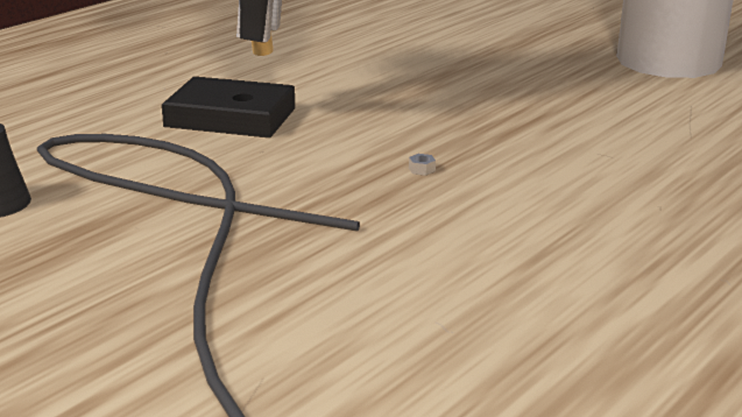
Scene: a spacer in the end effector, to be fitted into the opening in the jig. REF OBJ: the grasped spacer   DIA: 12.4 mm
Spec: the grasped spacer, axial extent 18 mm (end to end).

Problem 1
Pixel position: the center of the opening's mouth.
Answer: (242, 97)
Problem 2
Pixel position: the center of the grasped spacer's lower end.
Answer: (263, 50)
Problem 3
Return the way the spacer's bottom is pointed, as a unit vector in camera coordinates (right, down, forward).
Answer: [0.09, 0.78, 0.62]
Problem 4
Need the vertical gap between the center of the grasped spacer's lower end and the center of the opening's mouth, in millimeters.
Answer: 24 mm
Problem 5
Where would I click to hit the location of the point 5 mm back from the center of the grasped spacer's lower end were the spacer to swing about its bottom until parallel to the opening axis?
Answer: (262, 42)
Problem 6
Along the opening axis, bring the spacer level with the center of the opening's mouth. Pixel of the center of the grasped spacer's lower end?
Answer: (264, 89)
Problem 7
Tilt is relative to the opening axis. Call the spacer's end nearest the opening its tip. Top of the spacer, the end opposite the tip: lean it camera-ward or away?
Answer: Away
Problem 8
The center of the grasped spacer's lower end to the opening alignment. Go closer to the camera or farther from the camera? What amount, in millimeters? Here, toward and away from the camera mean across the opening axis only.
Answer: Closer, 12 mm
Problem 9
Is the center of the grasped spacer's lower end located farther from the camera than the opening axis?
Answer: Yes
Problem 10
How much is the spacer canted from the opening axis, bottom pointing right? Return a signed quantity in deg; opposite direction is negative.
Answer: 5
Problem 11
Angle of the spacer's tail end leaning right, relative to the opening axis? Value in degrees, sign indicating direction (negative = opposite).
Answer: -5
